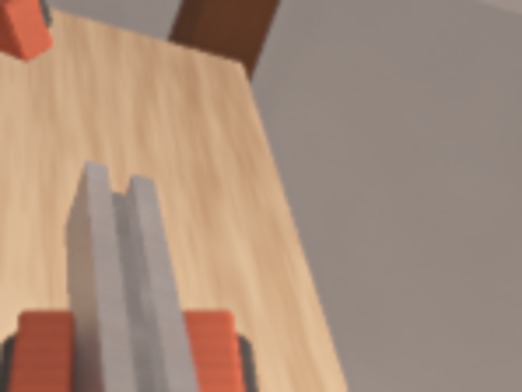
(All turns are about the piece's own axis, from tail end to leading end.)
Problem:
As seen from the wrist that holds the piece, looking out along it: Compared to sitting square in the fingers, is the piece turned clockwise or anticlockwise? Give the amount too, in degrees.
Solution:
Clockwise, 17 deg
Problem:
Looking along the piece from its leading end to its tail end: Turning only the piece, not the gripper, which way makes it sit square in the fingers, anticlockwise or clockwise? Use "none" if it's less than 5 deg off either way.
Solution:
Clockwise
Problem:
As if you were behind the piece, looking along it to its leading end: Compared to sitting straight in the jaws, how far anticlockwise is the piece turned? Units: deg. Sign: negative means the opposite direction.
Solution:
-17
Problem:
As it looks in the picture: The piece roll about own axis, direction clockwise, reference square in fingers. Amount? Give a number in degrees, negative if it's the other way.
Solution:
17
